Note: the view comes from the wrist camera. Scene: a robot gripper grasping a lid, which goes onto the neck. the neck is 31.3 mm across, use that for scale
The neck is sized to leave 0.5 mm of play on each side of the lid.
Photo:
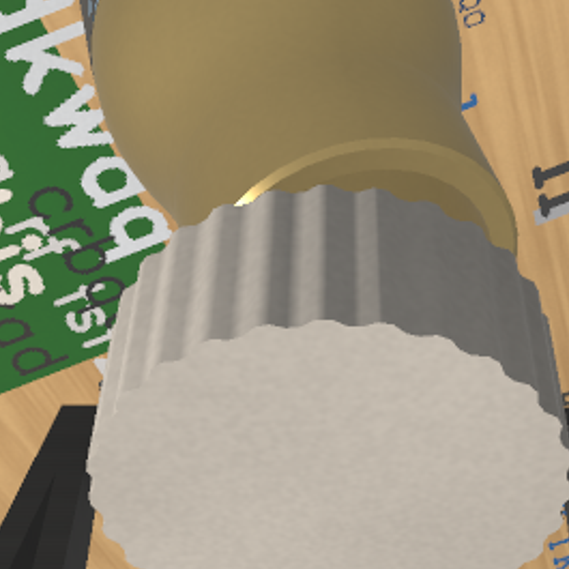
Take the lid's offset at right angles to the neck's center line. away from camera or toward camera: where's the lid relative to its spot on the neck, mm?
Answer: toward camera, 4.2 mm
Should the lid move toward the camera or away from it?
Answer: away
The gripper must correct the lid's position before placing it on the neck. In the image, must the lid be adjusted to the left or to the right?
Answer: To the right
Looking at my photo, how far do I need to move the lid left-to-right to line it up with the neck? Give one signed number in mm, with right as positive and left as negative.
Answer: +4.9 mm
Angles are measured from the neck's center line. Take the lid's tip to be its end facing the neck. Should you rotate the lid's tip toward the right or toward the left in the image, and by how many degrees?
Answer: Toward the left, 13°
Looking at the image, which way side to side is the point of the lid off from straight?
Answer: Right
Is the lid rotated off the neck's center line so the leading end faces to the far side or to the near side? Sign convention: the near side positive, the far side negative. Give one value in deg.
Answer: -3
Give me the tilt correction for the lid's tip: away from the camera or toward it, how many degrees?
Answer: Toward the camera, 3°
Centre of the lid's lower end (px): (332, 360)
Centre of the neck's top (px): (362, 282)
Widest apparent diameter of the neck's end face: 320 px
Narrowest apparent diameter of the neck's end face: 233 px
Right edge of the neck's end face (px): (512, 228)
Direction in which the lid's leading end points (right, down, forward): [-0.02, -0.70, 0.71]
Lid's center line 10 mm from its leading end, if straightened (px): (361, 447)
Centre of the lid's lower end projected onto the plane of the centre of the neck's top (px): (301, 268)
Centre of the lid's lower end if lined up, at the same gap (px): (396, 373)
